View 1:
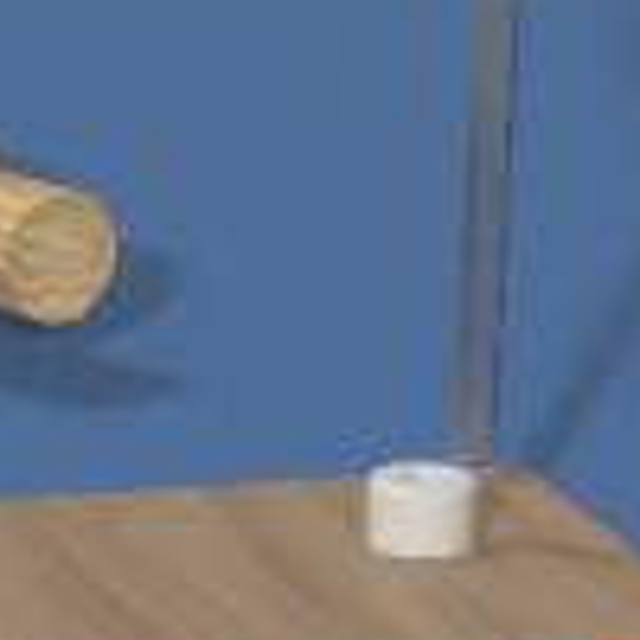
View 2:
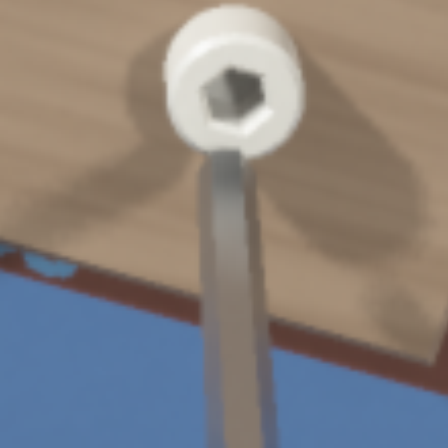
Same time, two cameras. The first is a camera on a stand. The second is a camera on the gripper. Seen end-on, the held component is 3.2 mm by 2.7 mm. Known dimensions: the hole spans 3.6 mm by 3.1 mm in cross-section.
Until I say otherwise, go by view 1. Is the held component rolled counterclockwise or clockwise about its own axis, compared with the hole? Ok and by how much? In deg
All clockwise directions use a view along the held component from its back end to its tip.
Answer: counterclockwise, 20°
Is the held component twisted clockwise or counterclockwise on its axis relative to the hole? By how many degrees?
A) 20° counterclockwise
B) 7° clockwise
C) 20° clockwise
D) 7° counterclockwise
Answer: A
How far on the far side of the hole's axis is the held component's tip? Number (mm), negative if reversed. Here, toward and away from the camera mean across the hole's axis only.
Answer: 1.8
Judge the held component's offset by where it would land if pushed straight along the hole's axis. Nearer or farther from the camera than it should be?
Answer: farther
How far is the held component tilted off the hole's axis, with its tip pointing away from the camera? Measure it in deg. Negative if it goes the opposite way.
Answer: 1
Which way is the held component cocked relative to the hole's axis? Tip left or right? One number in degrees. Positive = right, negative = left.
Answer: 0
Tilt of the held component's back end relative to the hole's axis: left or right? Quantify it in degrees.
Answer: 0°
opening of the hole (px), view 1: (424, 475)
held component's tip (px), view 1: (473, 454)
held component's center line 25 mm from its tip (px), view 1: (492, 106)
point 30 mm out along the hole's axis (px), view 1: (443, 53)
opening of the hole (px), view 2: (236, 100)
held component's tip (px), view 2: (225, 171)
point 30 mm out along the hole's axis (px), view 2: (268, 353)
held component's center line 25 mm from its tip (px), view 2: (239, 385)
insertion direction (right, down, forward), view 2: [-0.06, -0.27, 0.96]
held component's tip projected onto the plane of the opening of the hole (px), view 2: (225, 163)
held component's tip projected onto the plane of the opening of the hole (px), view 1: (472, 470)
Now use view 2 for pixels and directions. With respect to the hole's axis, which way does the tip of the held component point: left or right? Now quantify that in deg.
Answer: right, 1°
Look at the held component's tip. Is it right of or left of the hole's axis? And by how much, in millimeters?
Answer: left, 1.0 mm
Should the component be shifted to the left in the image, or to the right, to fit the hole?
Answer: It should be shifted to the right.
